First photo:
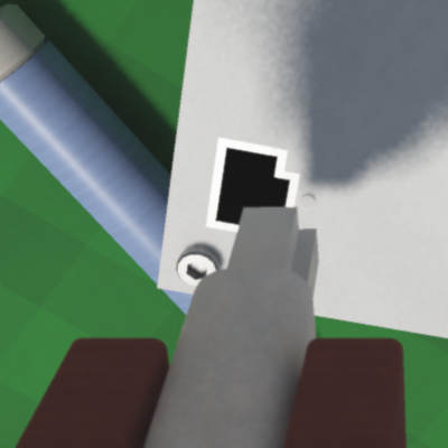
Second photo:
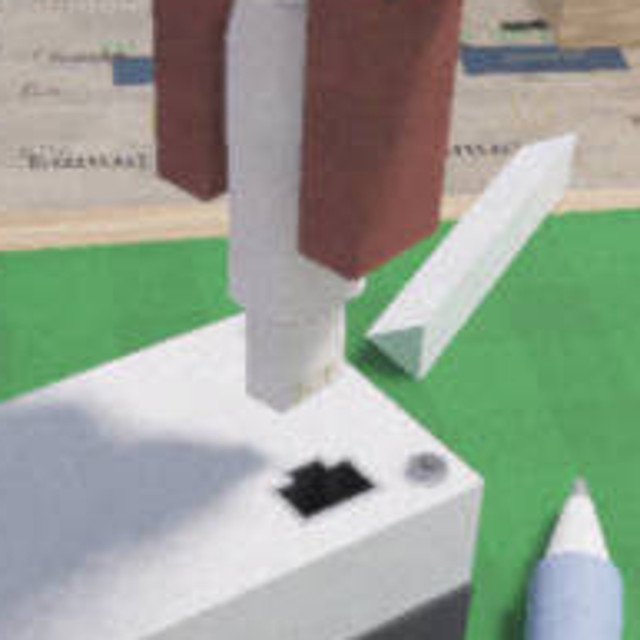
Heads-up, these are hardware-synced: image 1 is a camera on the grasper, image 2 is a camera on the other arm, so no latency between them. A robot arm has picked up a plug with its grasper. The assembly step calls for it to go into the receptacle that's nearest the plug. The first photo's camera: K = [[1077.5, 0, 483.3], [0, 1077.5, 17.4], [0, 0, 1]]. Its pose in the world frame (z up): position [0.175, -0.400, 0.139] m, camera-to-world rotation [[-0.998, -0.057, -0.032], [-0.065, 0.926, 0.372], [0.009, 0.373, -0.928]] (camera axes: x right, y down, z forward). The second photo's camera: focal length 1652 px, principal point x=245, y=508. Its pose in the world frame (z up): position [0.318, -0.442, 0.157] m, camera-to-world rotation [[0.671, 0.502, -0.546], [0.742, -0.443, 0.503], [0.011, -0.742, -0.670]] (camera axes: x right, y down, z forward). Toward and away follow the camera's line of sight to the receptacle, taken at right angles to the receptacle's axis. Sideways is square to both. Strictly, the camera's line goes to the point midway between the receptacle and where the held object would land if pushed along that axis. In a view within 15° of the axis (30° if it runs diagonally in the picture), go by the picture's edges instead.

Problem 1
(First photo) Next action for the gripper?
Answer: Tilt the plug's rear end 2 deg left, pivoting on its tip. Twist it 12 deg clockwise, as seen from its rear end. Shift the plug 6 mm left and 2 mm farther from the camera. Then push it straight in.

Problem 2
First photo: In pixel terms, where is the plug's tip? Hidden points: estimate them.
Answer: x=274, y=245

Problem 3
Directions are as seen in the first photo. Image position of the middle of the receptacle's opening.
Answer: x=246, y=188

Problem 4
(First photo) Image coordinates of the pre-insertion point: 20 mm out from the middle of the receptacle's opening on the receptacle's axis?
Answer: x=214, y=274

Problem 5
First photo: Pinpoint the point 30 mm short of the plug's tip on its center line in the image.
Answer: x=235, y=419

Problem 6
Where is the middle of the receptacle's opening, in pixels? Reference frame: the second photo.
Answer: x=326, y=489

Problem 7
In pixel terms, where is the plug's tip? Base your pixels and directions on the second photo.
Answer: x=294, y=388

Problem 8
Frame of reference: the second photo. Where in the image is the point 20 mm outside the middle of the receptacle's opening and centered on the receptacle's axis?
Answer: x=333, y=372

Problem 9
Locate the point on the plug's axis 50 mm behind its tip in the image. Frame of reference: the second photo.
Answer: x=303, y=27

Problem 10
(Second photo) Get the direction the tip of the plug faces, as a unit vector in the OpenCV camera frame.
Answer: [0.00, 0.77, 0.64]

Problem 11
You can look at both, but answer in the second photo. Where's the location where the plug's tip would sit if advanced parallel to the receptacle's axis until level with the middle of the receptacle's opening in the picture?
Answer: x=291, y=468

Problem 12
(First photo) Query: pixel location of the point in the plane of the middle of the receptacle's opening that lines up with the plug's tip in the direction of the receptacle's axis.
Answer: x=291, y=187
